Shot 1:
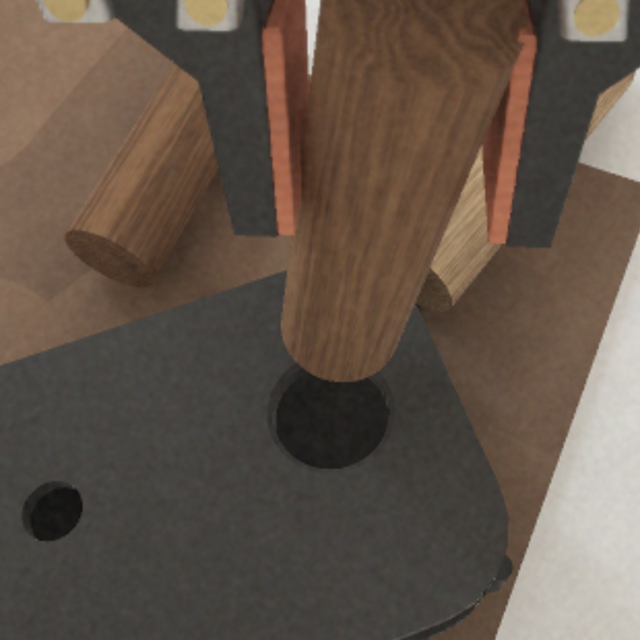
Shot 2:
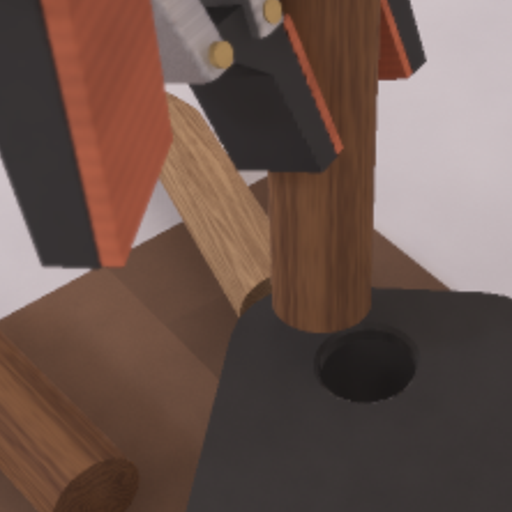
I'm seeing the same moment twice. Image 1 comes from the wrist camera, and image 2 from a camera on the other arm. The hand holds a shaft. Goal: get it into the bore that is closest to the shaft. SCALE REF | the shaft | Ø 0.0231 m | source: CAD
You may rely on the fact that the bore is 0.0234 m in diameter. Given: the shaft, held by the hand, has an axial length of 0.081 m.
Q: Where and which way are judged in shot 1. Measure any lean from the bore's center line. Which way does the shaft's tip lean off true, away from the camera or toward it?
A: Away
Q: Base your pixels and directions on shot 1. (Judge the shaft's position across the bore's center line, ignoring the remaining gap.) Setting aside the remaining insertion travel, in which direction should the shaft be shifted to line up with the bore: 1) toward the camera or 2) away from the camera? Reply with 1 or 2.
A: 1
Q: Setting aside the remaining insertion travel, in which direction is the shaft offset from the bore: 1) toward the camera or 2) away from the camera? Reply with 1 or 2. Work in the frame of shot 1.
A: 2
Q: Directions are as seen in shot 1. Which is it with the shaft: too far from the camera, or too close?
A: Too far from the camera, 11.8 mm.
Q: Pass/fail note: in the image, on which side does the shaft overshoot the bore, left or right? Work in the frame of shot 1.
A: Right
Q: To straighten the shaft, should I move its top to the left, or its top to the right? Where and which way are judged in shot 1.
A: Top to the left
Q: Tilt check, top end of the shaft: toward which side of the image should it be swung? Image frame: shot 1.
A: Left
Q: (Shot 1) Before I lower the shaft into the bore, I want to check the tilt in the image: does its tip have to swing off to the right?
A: Yes
